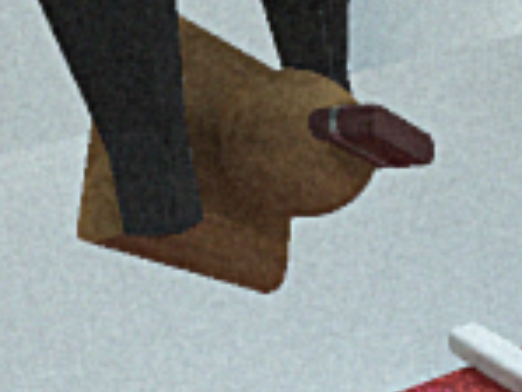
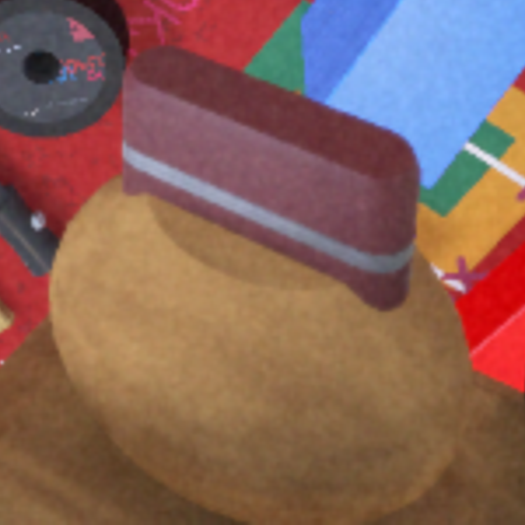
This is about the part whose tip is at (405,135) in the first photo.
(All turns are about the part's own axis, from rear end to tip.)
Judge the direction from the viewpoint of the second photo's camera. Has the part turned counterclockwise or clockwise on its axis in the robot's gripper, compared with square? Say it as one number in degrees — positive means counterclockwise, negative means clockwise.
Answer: -30.0
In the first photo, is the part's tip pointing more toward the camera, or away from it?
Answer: Toward
